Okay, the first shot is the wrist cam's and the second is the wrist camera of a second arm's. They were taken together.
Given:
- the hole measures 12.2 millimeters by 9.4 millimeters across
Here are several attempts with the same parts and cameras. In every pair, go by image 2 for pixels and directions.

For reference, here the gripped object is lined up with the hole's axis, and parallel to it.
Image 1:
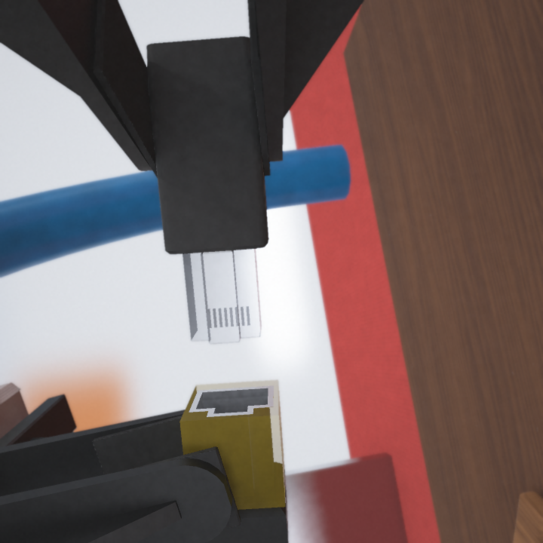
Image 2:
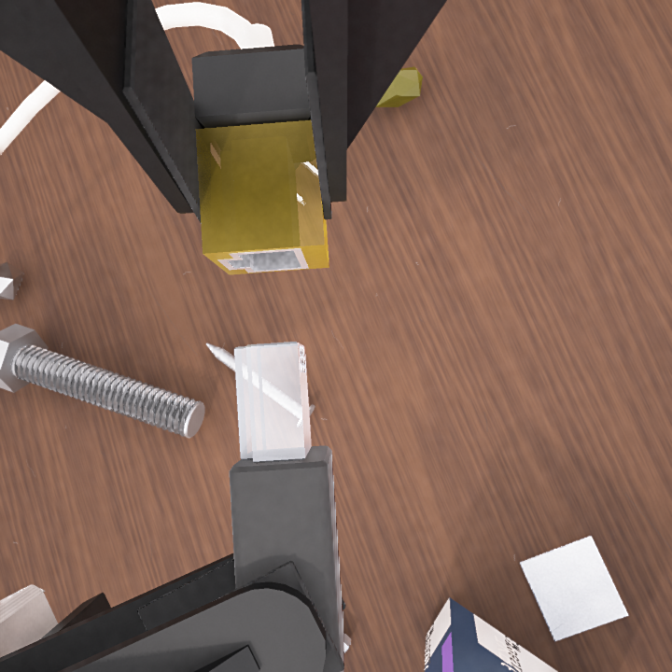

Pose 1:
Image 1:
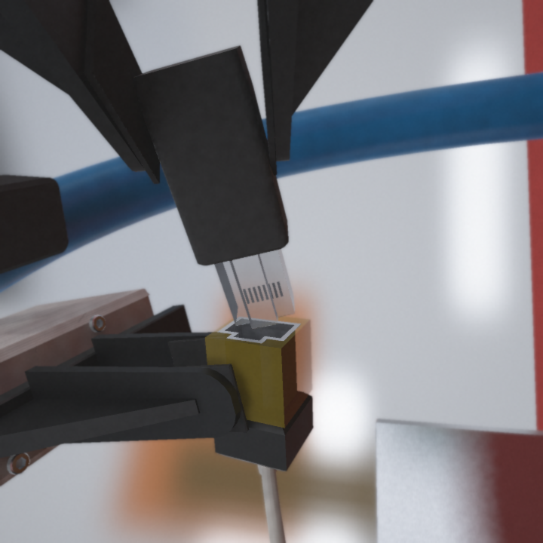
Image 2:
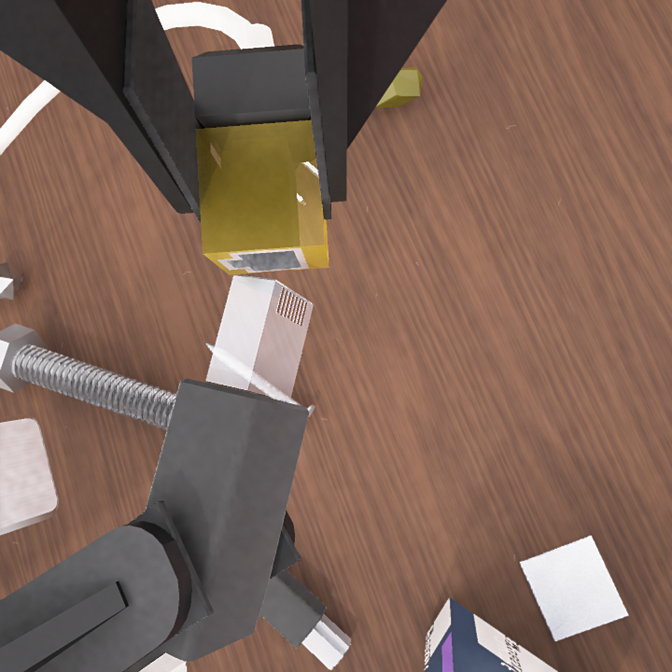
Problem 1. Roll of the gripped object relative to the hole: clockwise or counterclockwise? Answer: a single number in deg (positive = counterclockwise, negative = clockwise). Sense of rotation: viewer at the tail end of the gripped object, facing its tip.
22

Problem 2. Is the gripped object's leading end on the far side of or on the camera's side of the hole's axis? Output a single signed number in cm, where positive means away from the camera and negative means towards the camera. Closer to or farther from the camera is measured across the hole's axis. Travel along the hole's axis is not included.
0.15

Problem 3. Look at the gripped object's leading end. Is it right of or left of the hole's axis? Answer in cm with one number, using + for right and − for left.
0.03

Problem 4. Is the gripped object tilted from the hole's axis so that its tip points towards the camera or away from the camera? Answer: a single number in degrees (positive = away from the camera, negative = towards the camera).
3

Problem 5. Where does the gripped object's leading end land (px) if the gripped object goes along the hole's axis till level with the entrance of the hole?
(274, 263)

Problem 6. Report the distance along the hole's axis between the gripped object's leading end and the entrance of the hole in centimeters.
0.37 cm
